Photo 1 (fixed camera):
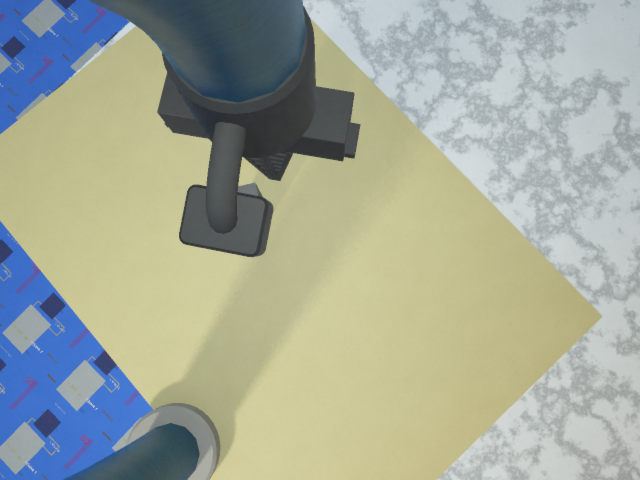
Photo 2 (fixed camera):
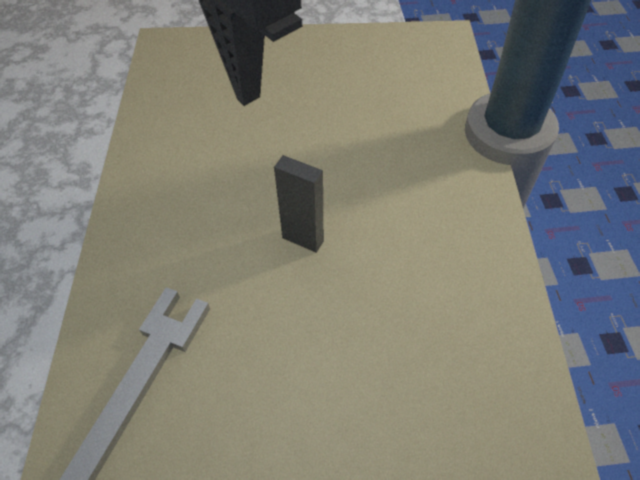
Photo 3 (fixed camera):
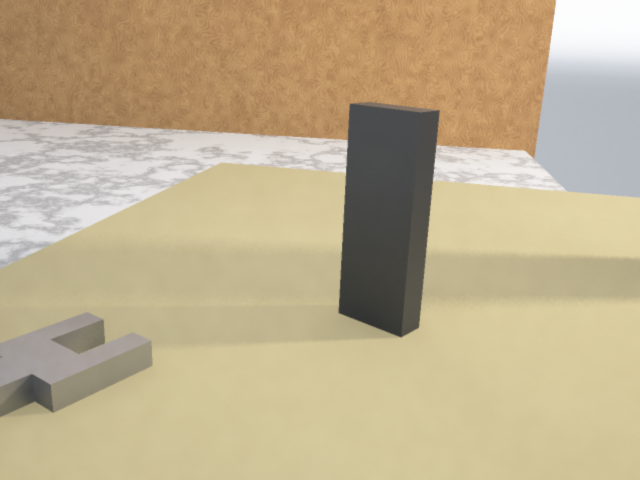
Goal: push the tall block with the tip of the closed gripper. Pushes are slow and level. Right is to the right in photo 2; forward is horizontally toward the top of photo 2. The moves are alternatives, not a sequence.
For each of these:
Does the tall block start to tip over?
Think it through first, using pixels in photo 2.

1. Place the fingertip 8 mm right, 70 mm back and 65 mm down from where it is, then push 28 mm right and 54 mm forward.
Center of mass: (300, 207)
Path: (263, 231) to (302, 175)
The push is 82 mm up, and the edge of the base is 7 mm past the center of mass.
Tipping takes table friction over about 0.1, and most tables have more.
Answer: Yes.

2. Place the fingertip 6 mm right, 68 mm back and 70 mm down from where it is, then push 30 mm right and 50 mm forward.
Center of mass: (300, 207)
Path: (260, 232) to (302, 181)
The push is 77 mm up, and the edge of the base is 7 mm past the center of mass.
Tipping takes table friction over about 0.1, and most tables have more.
Answer: Yes.
